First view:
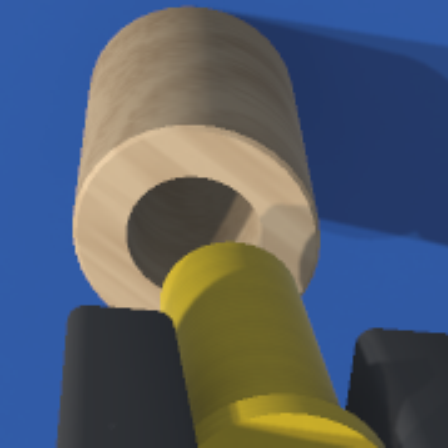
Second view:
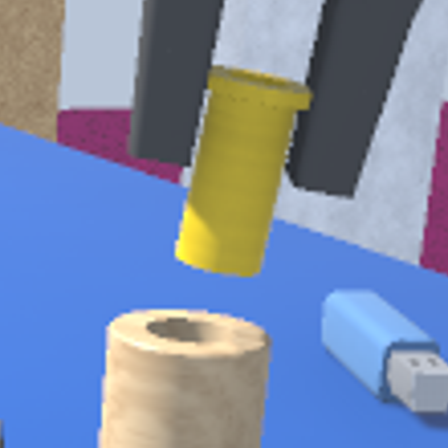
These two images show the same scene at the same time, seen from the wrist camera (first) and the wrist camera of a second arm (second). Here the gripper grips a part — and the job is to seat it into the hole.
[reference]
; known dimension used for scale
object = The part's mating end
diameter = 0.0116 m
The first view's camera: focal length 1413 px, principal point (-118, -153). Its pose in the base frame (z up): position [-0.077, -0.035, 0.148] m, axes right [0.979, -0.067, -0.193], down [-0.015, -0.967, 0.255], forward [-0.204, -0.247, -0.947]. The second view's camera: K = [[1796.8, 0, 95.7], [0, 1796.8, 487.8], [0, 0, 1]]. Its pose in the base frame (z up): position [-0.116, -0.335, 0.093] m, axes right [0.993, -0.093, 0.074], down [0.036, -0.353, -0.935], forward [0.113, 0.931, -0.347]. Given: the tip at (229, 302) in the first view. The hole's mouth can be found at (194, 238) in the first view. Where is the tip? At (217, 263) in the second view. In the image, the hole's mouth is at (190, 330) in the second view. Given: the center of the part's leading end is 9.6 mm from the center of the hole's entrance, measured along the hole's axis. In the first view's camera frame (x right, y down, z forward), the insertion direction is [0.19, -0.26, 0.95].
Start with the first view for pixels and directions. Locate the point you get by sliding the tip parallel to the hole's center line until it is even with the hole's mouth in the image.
(225, 243)
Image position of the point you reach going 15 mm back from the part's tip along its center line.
(260, 419)
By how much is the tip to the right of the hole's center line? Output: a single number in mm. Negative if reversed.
2.7
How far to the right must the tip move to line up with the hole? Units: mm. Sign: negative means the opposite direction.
-2.7
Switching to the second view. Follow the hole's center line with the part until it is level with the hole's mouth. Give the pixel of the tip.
(211, 332)
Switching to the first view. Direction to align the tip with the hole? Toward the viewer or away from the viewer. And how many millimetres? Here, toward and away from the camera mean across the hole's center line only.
Toward, 0.5 mm
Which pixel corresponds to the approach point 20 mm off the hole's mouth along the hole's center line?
(198, 371)
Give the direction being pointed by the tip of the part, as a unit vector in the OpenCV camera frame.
[0.08, -0.27, 0.96]
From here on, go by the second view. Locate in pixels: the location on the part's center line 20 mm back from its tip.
(250, 114)
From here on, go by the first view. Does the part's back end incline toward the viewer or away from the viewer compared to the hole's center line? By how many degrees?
Away, 1°
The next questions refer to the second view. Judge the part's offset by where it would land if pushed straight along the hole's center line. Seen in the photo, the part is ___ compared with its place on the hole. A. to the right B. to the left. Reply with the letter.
A
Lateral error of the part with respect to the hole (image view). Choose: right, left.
Right
